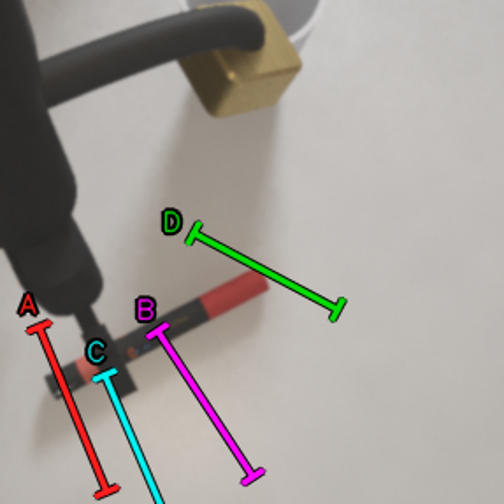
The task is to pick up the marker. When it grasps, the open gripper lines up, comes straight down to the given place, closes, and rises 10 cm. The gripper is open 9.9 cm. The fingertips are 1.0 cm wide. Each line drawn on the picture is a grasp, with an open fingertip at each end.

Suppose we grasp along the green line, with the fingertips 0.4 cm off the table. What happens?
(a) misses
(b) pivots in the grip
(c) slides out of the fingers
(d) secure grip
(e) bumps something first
c
